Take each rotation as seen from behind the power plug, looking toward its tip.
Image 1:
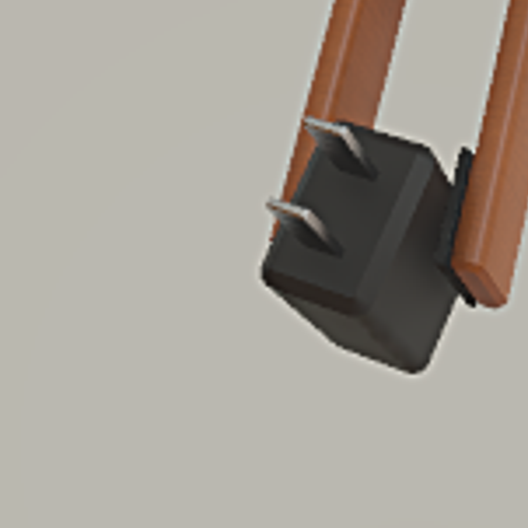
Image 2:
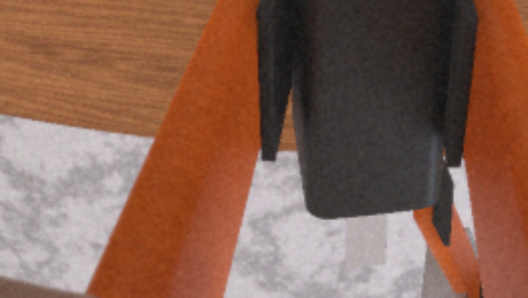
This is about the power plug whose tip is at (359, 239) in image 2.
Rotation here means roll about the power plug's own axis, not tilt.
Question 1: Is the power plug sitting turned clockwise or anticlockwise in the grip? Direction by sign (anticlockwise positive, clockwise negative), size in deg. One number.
11

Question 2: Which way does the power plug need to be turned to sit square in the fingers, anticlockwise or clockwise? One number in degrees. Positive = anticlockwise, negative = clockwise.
-11
